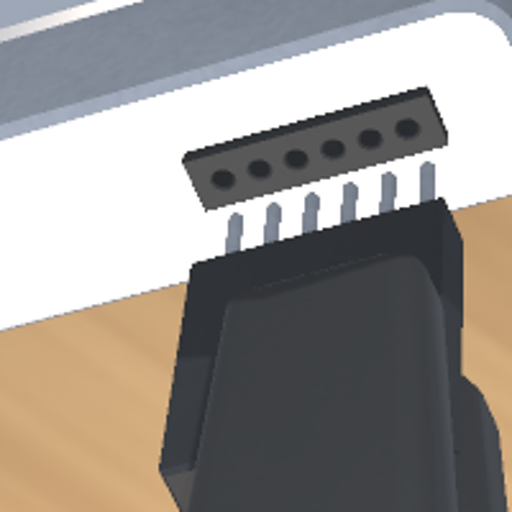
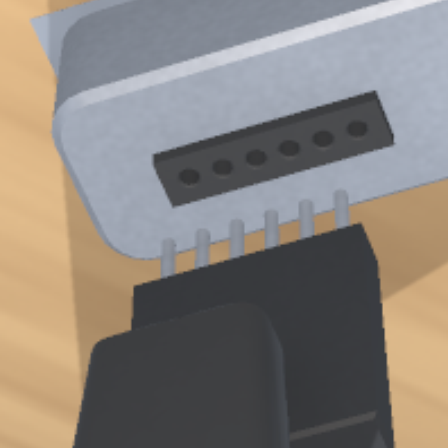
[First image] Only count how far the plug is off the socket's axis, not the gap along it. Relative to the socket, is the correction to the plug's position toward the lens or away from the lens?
Away from the lens
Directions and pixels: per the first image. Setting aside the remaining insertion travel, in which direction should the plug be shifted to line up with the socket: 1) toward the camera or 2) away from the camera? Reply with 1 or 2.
2
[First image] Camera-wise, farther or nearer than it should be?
Nearer
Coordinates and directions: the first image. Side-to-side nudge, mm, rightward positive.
-1.2 mm
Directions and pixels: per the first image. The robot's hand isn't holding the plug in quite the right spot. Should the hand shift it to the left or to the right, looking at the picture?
It should shift it to the left.
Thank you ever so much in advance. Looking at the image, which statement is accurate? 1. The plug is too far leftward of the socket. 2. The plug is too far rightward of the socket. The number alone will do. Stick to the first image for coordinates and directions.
2
